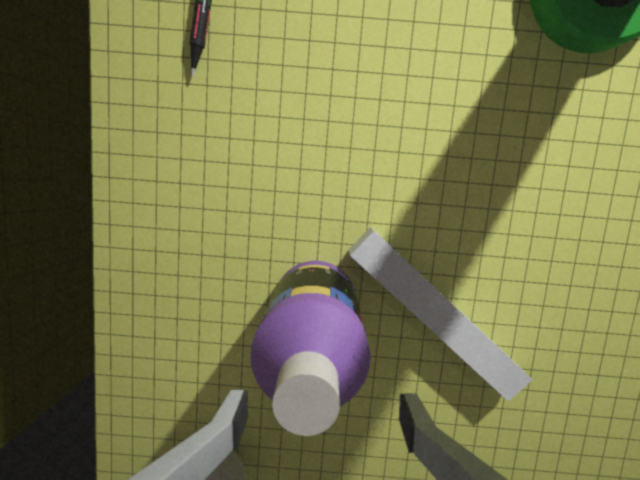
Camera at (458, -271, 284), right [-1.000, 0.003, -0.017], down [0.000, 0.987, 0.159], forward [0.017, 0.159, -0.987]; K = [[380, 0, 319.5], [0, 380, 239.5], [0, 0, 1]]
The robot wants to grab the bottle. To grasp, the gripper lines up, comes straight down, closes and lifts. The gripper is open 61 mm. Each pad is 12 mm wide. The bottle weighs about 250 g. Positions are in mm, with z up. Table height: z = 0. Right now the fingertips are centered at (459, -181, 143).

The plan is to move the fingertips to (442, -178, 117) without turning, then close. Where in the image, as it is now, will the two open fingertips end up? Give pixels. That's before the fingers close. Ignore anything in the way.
(295, 376) and (424, 379)

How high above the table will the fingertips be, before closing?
117 mm

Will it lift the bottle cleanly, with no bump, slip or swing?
No.

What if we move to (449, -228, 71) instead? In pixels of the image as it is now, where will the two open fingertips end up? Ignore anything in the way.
(287, 254) and (394, 255)

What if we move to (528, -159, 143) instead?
(85, 450) and (231, 454)
